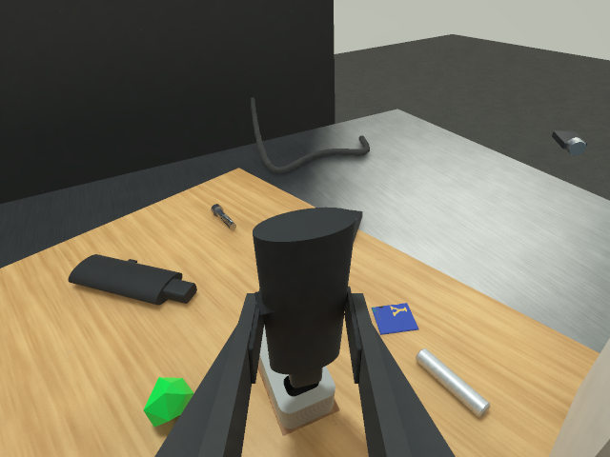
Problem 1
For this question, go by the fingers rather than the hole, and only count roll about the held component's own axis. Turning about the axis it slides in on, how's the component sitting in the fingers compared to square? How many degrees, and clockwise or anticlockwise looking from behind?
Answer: 14 degrees anticlockwise

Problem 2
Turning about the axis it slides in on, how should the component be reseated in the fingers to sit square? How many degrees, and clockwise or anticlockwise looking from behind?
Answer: 14 degrees clockwise

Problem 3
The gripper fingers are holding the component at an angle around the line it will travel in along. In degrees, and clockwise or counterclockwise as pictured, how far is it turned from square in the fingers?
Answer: 14 degrees, counterclockwise

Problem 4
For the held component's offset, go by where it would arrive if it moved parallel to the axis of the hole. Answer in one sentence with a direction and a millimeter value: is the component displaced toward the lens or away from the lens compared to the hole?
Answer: It is displaced 3 mm toward the lens.

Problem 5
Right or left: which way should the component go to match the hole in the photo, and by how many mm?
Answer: Left, 2 mm

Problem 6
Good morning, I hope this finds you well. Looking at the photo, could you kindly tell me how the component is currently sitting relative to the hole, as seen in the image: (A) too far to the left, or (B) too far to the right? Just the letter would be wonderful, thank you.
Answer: B

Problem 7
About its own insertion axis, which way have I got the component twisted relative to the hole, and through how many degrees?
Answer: Clockwise, through 9 degrees.

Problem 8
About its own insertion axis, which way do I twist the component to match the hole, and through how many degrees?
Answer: Counterclockwise, through 9 degrees.
